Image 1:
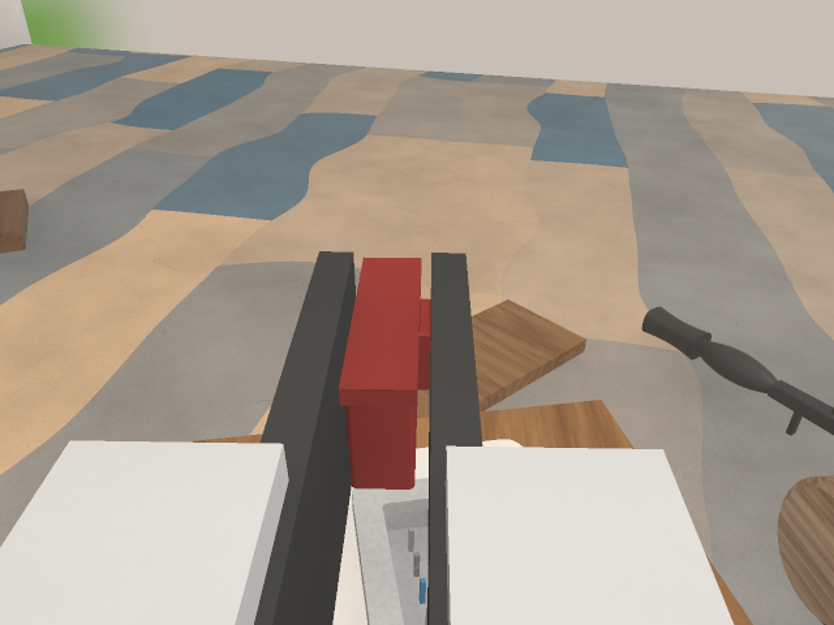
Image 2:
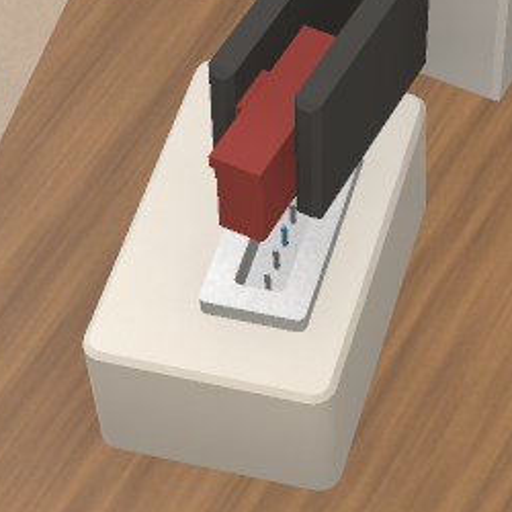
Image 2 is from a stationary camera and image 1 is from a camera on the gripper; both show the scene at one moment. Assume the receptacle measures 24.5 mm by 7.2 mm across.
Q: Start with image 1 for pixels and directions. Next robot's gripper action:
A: Swing the held wire connector's top 2° farther from the camera, pivoting on its leading end. Twist it 12° counterclockwise, as seen from its top. Move the held wire connector 4.7 mm right and 6.6 mm closer to the camera. Then slide it straight in.
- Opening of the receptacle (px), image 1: (423, 572)
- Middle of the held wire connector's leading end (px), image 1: (389, 414)
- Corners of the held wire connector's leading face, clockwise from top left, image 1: (369, 354), (419, 354), (414, 491), (350, 490)
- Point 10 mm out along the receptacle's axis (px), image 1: (425, 517)
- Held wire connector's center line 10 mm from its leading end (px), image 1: (387, 346)
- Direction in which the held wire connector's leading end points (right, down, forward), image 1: [0.00, 0.84, 0.55]
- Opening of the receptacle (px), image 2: (283, 219)
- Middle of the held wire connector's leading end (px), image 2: (284, 172)
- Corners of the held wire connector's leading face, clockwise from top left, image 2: (303, 104), (348, 120), (263, 244), (217, 226)
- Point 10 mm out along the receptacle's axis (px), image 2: (279, 174)
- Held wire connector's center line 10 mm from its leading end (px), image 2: (283, 121)
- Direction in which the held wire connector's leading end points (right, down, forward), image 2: [-0.04, 0.65, 0.76]
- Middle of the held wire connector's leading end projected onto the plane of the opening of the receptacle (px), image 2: (291, 265)
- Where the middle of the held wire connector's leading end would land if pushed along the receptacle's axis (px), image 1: (388, 530)
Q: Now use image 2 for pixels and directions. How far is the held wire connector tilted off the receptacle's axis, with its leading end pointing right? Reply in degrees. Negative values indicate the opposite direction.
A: -2
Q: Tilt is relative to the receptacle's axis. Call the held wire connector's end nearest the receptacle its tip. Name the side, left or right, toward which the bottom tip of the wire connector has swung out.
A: left
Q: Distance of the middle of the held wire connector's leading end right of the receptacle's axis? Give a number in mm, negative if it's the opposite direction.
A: 0.7
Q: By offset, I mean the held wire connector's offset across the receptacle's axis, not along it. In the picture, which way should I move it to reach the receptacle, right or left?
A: left
